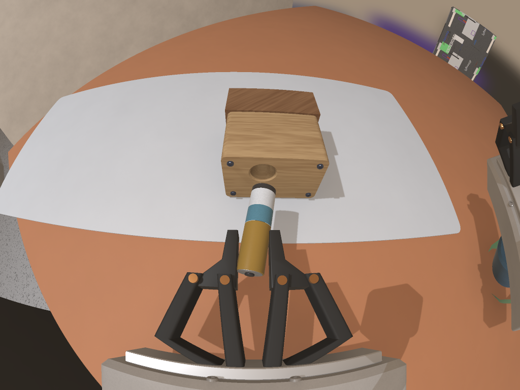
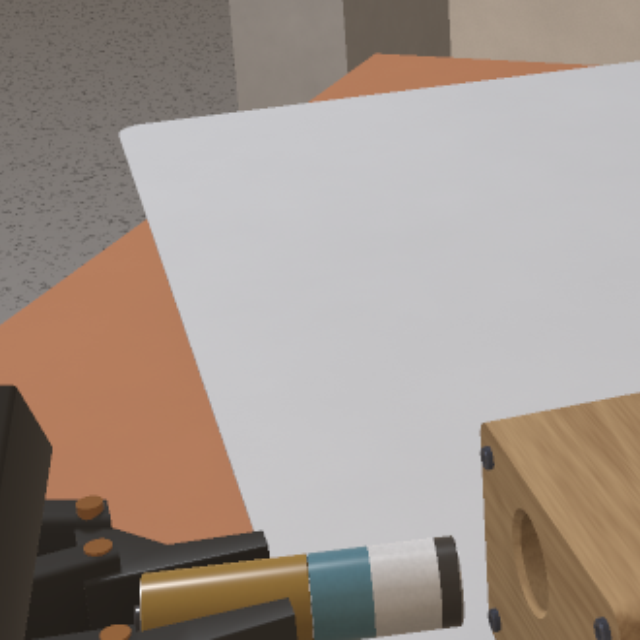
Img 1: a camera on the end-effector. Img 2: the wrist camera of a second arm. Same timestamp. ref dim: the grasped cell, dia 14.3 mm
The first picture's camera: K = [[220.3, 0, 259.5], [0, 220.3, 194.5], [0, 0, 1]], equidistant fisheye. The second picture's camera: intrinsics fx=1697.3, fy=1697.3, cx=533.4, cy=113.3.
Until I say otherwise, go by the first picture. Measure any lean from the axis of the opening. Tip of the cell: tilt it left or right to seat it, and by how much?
Left by 9.1°
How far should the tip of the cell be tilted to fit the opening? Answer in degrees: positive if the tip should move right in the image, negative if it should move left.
-9.1°
